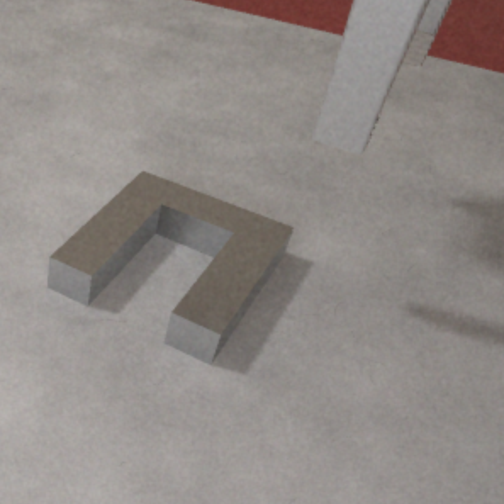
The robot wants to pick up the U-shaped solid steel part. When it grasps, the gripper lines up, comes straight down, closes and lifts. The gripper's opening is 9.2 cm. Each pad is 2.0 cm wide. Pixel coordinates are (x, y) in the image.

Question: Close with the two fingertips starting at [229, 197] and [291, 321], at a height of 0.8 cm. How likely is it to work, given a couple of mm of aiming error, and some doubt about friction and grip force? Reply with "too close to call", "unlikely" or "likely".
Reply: unlikely
